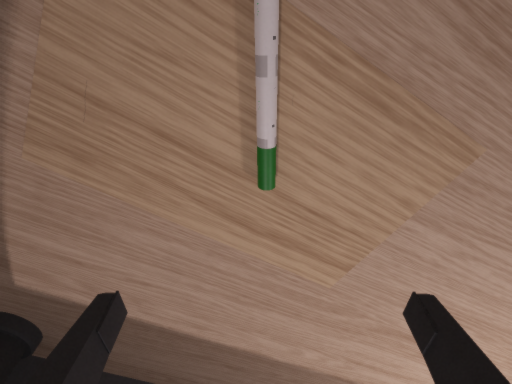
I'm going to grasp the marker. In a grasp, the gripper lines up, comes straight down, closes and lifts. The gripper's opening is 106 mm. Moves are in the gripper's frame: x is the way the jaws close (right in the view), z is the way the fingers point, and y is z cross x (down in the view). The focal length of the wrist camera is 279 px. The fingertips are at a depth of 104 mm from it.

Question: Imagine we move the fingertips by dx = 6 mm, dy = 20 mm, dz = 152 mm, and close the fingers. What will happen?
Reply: It's held firmly, and lifts cleanly.

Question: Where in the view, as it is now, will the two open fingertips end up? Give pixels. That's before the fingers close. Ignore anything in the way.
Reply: [206, 163] and [328, 163]

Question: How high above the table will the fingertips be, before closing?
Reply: 6 mm
